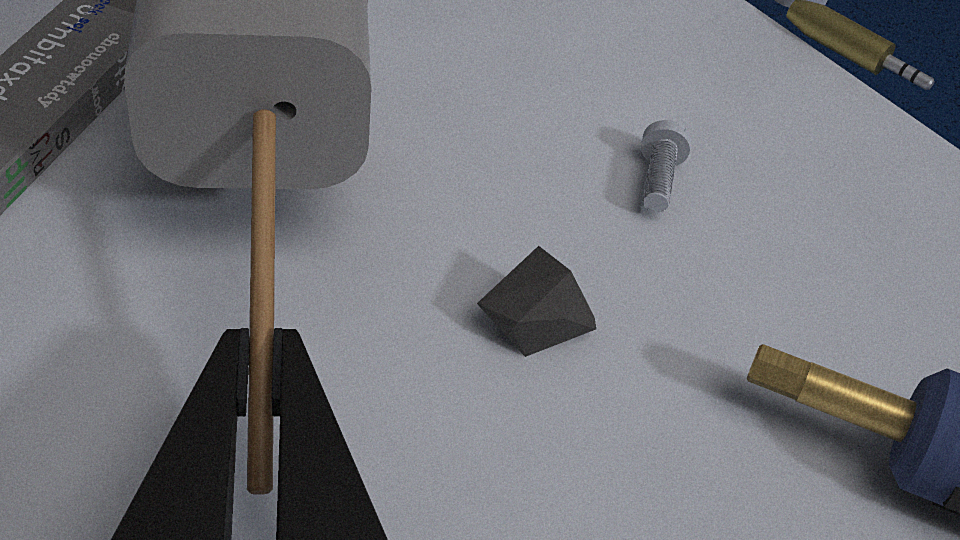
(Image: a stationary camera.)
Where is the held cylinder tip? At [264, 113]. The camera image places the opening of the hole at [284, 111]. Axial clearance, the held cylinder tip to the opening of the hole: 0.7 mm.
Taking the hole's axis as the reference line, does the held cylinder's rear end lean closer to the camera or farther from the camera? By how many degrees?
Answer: farther, 19°

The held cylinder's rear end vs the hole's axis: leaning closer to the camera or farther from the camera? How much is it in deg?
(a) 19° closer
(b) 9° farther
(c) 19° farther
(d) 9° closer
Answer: c

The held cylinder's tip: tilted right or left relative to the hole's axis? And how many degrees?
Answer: left, 1°
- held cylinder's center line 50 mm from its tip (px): [261, 373]
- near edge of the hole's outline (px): [284, 101]
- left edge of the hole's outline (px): [272, 110]
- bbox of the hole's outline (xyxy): [272, 101, 296, 120]
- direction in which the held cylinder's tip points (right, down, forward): [-0.06, -0.92, 0.39]
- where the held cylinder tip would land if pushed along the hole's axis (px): [264, 111]
